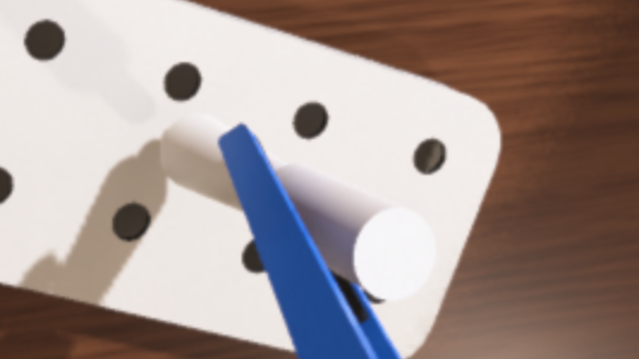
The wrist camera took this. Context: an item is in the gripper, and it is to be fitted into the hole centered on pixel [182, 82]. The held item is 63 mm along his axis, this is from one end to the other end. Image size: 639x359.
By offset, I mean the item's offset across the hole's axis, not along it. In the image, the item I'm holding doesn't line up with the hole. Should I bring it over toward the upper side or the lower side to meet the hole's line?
upper
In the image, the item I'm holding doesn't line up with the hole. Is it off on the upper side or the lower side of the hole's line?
lower
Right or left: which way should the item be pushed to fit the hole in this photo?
It should be pushed to the right.
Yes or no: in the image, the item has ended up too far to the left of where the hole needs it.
Yes
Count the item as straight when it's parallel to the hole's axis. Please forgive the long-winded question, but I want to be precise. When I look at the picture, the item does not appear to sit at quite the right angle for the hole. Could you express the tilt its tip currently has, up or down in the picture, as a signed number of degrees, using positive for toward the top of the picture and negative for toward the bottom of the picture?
-8°
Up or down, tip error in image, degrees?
Down 8°
